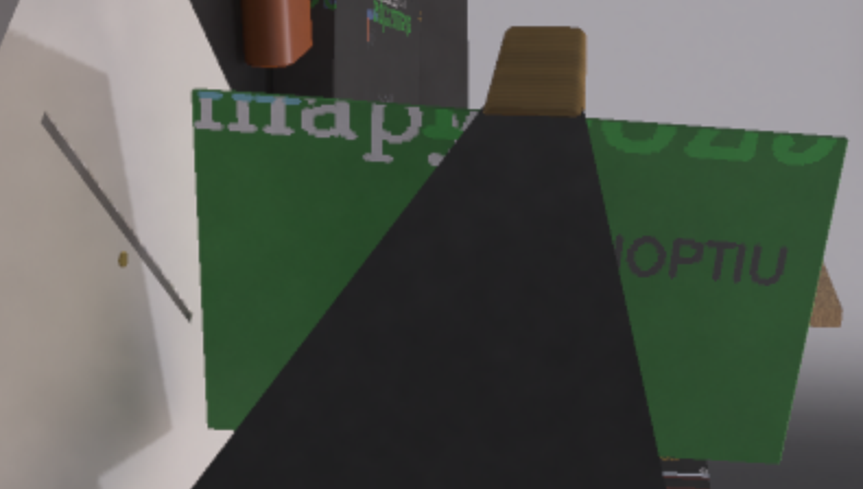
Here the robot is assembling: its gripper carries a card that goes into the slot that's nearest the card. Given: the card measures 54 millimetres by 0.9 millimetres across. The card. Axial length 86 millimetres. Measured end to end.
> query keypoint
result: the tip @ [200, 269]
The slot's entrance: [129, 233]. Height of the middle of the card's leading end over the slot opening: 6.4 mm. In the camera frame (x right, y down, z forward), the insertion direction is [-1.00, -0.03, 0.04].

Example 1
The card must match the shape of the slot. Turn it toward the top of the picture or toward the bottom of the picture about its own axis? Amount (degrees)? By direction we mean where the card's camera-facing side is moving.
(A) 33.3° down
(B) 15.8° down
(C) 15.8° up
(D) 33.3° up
A

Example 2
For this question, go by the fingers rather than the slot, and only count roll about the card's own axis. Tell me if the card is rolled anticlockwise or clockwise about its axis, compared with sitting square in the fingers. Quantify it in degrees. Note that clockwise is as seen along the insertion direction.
0.2° anticlockwise

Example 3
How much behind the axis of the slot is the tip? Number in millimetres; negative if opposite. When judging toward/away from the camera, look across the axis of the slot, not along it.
9.3

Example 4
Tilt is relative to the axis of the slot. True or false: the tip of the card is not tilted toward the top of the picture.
False

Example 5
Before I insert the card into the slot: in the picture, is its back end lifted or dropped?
Dropped

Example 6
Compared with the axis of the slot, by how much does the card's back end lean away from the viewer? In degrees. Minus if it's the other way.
5.4

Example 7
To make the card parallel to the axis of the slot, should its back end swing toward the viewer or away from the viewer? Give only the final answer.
toward

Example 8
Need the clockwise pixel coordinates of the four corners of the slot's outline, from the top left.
[49, 115], [190, 311], [188, 320], [45, 126]

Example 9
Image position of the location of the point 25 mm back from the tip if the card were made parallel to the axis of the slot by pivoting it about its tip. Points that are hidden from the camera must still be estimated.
[378, 276]

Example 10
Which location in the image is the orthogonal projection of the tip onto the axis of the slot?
[177, 235]
